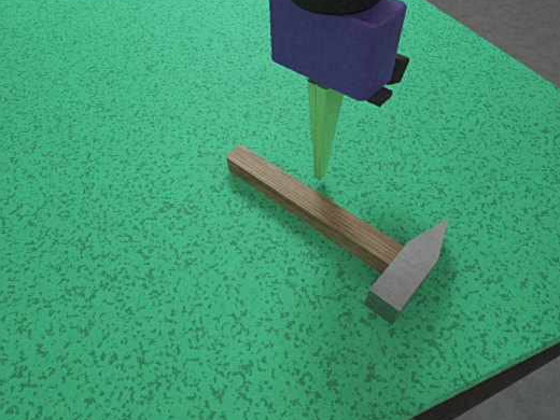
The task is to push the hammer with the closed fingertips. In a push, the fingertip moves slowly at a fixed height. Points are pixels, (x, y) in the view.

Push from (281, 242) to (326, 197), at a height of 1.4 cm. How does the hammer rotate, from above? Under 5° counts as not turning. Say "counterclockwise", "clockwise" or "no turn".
clockwise
